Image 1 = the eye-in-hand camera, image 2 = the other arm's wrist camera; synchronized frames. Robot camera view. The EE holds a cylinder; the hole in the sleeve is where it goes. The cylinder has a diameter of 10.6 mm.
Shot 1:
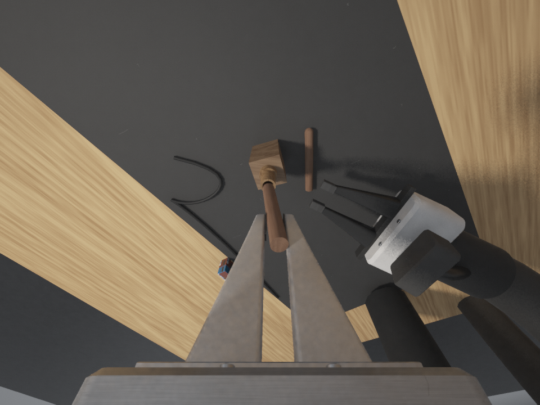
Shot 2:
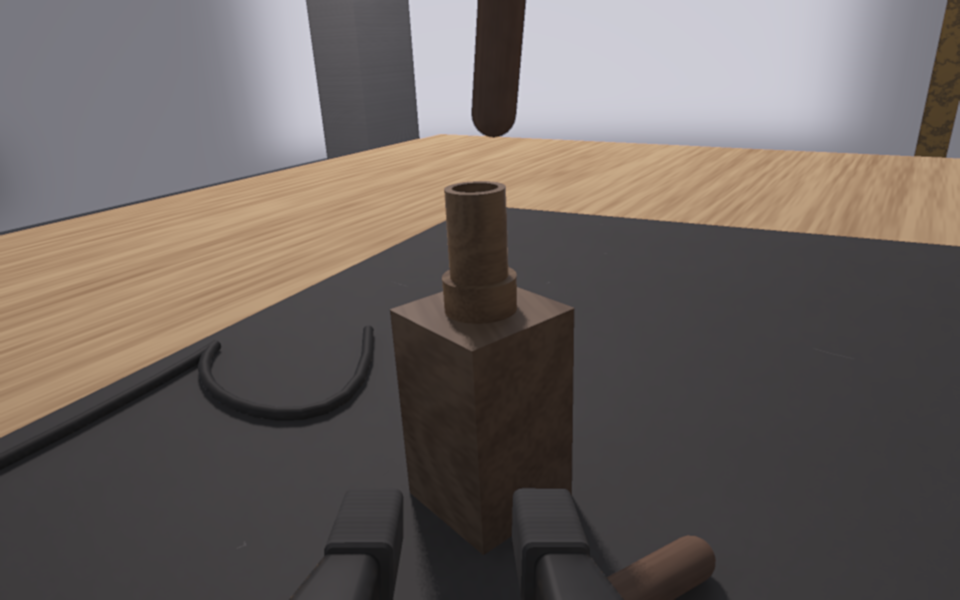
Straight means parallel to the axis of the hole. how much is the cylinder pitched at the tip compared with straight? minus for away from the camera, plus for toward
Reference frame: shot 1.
-5°

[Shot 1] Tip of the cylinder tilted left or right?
Left

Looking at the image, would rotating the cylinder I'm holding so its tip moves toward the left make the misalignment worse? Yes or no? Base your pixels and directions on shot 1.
Yes

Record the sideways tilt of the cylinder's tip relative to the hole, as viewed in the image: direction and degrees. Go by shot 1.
Left, 5°

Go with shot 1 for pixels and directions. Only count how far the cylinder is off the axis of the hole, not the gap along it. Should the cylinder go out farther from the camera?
Yes
